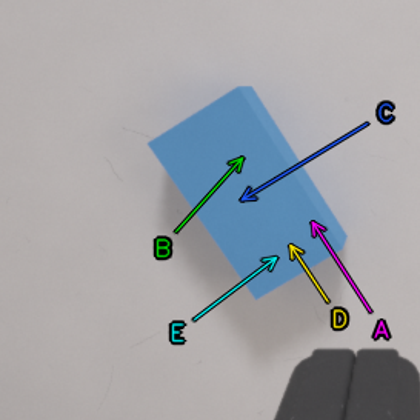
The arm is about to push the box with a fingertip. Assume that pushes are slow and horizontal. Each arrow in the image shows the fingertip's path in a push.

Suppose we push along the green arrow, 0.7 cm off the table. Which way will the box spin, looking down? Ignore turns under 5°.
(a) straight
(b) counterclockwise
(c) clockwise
c
